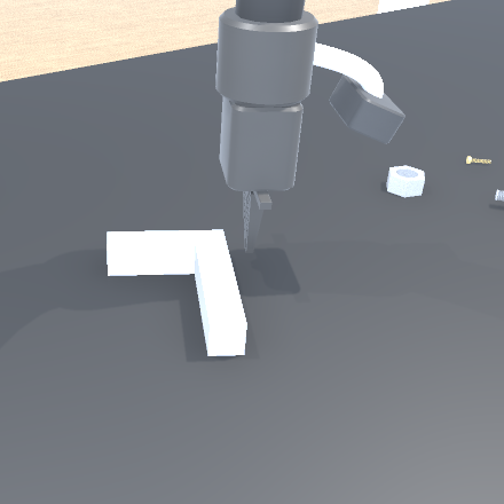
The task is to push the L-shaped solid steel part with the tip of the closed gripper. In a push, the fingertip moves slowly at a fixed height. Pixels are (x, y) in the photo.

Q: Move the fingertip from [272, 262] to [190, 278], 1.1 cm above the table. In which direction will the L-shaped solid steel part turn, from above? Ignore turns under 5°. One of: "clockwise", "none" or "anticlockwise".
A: none
